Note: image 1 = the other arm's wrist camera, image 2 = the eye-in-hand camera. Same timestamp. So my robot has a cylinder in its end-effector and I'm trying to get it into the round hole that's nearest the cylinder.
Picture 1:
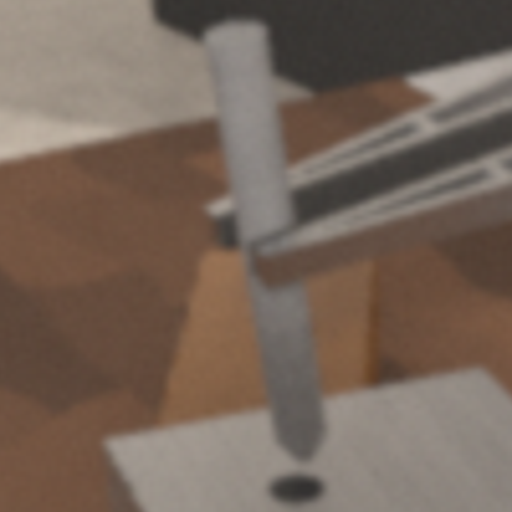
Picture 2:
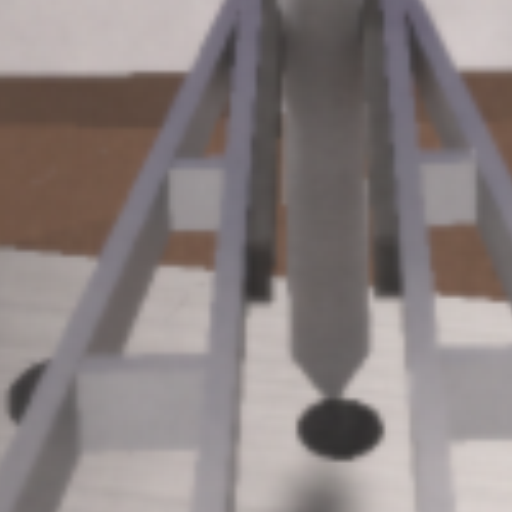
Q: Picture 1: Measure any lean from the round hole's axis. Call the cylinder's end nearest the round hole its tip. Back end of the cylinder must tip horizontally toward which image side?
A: Right
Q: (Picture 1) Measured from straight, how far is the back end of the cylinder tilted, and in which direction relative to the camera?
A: 6°, toward the camera
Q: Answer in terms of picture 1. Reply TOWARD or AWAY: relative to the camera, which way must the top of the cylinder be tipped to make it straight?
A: AWAY
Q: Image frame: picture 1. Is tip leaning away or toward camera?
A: away
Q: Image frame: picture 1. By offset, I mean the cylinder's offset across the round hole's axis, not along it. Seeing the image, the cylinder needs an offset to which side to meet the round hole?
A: The left
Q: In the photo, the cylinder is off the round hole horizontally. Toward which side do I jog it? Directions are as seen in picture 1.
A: The left side
